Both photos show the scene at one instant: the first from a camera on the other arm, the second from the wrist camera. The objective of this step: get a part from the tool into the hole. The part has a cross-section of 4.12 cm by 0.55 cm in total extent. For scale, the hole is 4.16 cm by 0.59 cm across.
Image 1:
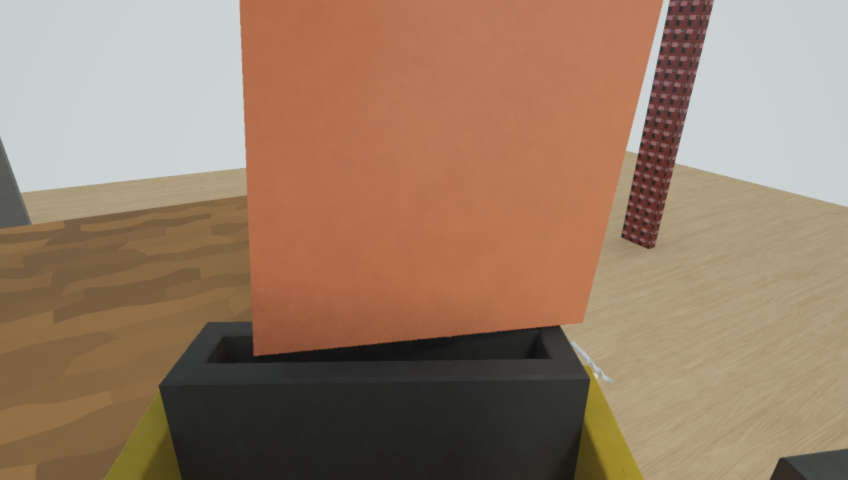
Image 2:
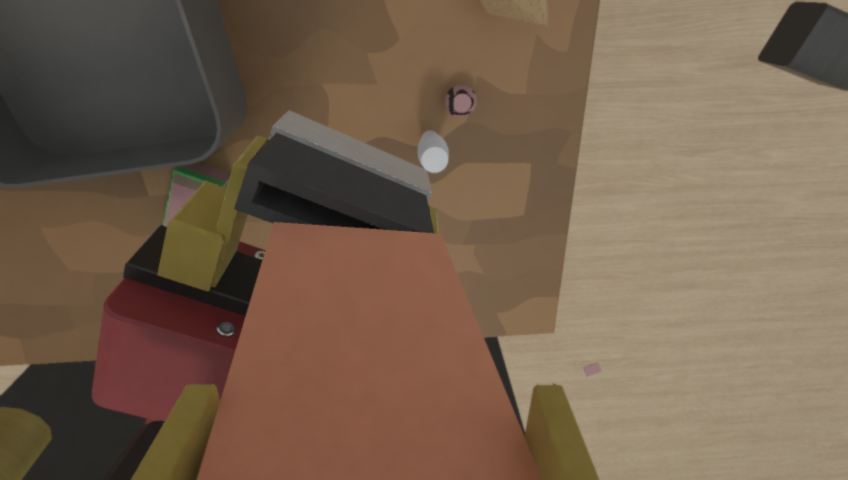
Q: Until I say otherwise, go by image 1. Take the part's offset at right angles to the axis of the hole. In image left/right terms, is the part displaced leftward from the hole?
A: No
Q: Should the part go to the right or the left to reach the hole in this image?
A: The left
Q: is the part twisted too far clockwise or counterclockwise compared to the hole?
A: counterclockwise
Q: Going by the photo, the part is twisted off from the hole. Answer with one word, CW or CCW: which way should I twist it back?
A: CW
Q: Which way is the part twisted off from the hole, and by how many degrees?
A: Counterclockwise, 16°
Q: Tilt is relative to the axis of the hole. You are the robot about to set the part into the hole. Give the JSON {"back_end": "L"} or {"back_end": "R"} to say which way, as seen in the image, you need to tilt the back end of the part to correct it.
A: {"back_end": "L"}
